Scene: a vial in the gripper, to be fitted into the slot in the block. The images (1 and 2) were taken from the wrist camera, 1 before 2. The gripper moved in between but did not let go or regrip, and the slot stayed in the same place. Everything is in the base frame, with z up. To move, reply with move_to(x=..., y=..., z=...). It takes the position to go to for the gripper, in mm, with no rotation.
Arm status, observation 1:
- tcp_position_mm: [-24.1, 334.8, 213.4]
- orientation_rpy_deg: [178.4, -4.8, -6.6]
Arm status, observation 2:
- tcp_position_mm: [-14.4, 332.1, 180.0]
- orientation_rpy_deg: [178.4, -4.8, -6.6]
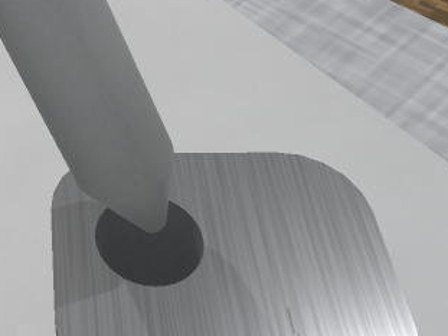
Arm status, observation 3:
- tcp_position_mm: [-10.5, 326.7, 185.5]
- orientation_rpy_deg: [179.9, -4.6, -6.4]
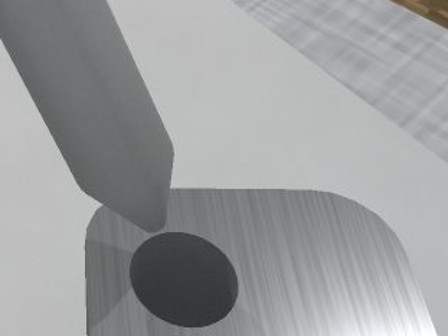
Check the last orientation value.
[179.9, -4.6, -6.4]

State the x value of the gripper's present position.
-10.5 mm

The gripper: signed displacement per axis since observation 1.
[13.6, -8.1, -27.9]

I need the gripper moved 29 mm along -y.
move_to(x=-10.5, y=297.7, z=185.5)
